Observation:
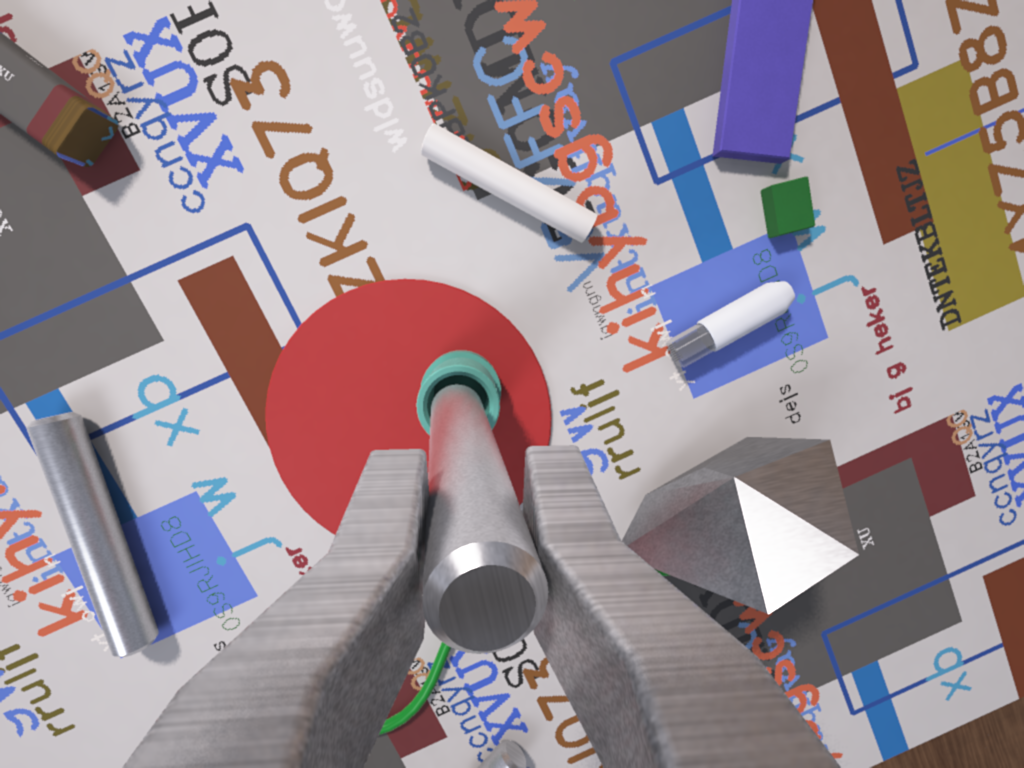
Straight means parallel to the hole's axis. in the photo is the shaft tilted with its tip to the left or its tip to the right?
left
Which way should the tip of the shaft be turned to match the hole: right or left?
Right
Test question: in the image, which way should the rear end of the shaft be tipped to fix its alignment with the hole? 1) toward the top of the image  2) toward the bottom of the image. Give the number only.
1
